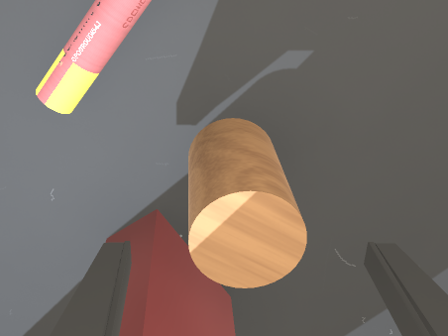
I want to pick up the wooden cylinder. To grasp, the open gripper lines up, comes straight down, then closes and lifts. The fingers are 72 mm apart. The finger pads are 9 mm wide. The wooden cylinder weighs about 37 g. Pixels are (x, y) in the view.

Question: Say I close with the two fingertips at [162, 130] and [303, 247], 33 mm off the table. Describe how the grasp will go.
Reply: It's held firmly, and lifts cleanly.
